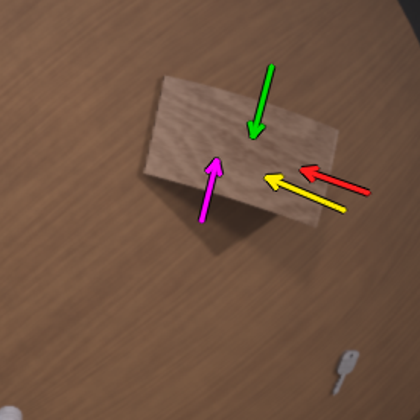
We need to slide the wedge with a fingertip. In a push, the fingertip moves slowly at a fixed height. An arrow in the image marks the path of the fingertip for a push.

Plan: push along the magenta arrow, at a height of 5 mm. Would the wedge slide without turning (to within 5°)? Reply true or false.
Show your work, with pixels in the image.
The push goes from (201, 220) to (216, 160).
In the image, it goes mostly up.
The center of mass is at (259, 156). Projected to the push's height, it's at (252, 155).
The push's line passes left of the center of mass.
Pushing up, left of the center of mass, turns it clockwise.
Answer: false
